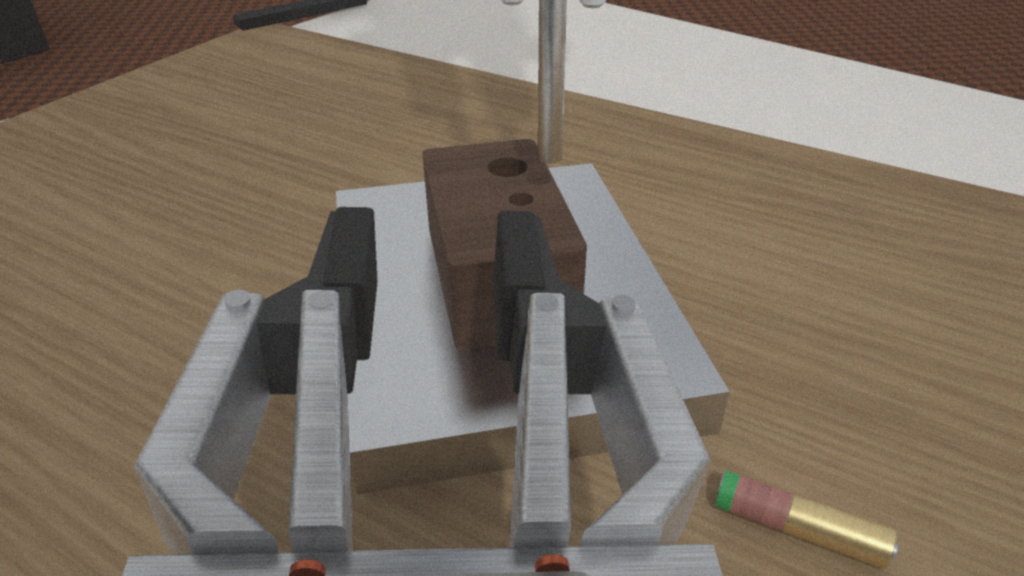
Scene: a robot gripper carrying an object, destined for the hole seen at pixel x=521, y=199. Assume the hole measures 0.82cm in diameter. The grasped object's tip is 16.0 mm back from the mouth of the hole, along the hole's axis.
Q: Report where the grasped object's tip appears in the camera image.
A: (549,158)
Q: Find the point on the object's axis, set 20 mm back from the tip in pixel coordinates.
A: (551,95)
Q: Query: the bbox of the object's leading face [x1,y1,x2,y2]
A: [537, 152, 562, 163]
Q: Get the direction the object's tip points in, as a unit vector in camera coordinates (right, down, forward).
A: [0.01, 0.82, 0.58]
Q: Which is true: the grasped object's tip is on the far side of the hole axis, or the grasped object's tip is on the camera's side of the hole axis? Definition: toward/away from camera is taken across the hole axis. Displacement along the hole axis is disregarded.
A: camera's side
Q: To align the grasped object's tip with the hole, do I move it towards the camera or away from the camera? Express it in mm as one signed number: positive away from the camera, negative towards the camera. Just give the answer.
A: 2
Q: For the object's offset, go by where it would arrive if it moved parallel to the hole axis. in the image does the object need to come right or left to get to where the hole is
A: left
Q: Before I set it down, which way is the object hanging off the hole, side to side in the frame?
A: Right
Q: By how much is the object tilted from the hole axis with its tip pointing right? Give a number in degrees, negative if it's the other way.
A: 0
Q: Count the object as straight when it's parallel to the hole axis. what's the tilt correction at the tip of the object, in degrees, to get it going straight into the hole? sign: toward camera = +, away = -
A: -2°
